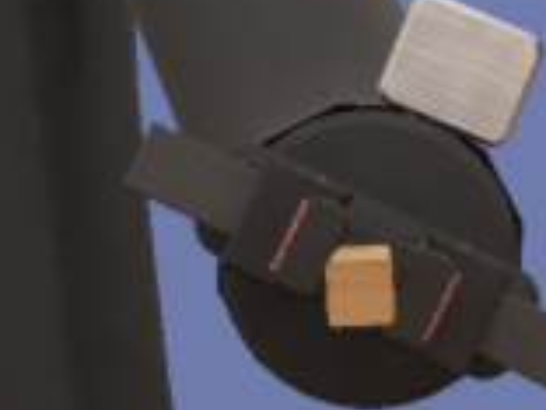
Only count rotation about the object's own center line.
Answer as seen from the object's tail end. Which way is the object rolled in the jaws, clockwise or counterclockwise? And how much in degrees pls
29° clockwise

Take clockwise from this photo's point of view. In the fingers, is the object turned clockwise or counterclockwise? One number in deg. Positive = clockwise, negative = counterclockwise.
-29

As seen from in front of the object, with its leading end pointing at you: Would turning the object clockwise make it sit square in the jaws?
yes

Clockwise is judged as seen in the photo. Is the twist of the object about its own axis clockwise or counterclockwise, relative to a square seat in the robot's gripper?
counterclockwise
